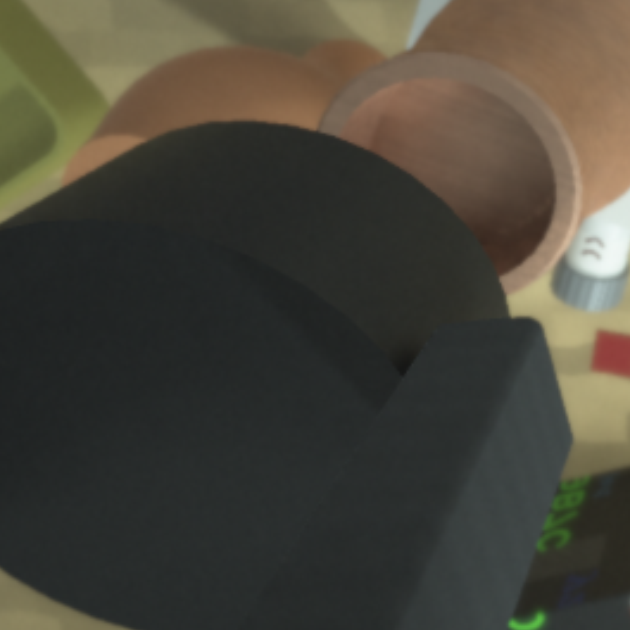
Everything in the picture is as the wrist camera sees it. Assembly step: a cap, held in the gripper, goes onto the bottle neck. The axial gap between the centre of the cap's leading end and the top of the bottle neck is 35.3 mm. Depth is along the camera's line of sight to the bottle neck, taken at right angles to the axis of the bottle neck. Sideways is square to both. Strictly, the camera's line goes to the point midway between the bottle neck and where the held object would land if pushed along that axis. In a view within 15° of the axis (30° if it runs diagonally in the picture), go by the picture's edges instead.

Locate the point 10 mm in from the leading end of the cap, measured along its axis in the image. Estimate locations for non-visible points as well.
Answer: (230, 389)
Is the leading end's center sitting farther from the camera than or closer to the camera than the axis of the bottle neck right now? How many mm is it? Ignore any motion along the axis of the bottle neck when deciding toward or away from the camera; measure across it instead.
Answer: 0.0 mm
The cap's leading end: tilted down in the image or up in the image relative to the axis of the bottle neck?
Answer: Up
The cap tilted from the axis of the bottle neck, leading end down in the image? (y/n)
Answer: No
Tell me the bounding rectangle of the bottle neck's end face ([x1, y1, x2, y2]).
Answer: [313, 58, 574, 302]
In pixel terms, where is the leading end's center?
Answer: (296, 318)
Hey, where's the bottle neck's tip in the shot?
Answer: (444, 185)
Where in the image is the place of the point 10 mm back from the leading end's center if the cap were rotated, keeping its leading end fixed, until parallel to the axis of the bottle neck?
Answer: (228, 378)
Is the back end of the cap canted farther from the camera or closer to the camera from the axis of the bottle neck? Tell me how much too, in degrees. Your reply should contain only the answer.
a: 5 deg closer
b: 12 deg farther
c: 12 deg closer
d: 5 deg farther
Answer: d
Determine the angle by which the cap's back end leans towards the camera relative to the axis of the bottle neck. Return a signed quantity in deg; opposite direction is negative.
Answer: -5
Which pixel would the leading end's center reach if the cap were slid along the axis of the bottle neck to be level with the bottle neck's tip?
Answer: (444, 185)
